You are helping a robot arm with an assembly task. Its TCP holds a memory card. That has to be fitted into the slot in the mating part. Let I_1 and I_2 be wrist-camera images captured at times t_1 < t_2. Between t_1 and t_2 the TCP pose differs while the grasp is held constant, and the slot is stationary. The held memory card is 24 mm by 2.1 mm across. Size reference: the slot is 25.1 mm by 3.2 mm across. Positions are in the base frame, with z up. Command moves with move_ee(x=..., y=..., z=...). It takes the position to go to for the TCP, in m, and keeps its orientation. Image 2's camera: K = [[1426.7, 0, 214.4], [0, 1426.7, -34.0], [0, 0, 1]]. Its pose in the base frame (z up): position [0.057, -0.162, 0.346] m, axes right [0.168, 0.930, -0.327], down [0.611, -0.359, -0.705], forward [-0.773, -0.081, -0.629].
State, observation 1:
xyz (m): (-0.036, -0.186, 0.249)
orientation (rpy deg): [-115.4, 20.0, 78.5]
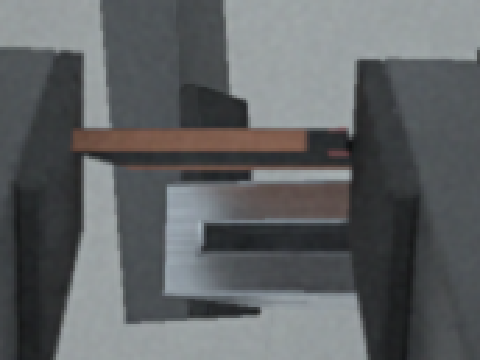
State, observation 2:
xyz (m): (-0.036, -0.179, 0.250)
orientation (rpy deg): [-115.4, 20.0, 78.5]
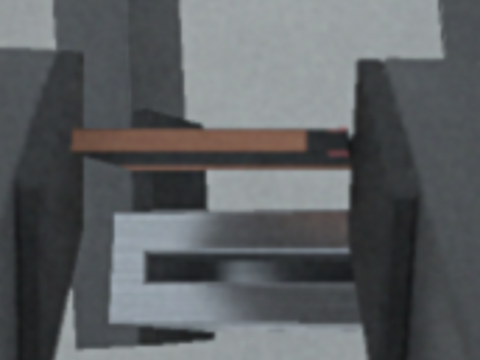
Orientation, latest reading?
[-115.4, 20.0, 78.5]
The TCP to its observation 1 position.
move_ee(x=-0.036, y=-0.186, z=0.249)
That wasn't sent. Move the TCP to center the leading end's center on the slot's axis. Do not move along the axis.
move_ee(x=-0.027, y=-0.183, z=0.244)
